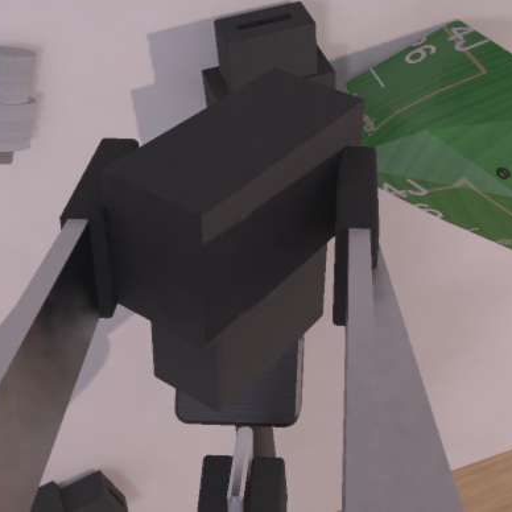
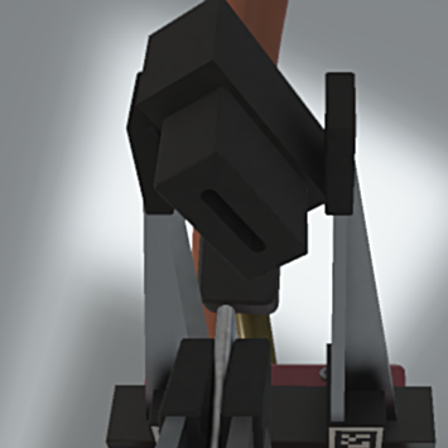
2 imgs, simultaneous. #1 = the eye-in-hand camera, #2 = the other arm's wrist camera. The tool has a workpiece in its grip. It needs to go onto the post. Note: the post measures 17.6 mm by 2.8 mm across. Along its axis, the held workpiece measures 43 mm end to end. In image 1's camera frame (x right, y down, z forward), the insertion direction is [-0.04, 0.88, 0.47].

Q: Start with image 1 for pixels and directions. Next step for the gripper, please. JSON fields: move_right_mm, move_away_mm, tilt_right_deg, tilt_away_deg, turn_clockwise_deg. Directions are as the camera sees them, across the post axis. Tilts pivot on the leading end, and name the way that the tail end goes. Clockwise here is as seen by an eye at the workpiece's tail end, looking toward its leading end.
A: {"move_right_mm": -0.8, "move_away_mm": -6.5, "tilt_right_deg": -1, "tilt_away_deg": 4, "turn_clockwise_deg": -32}

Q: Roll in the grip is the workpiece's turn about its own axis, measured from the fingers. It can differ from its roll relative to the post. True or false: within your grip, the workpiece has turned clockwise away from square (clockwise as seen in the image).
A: True
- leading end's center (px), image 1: [242, 343]
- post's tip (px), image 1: [240, 460]
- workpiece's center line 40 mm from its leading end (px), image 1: [242, 146]
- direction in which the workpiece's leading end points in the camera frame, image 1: [-0.06, 0.85, 0.52]
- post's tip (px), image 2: [230, 333]
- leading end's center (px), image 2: [234, 222]
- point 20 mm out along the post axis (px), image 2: [236, 249]
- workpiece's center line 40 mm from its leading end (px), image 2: [241, 93]
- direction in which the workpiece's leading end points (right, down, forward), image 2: [0.02, 0.77, -0.64]
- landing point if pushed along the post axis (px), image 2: [227, 310]
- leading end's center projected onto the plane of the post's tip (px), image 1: [244, 432]
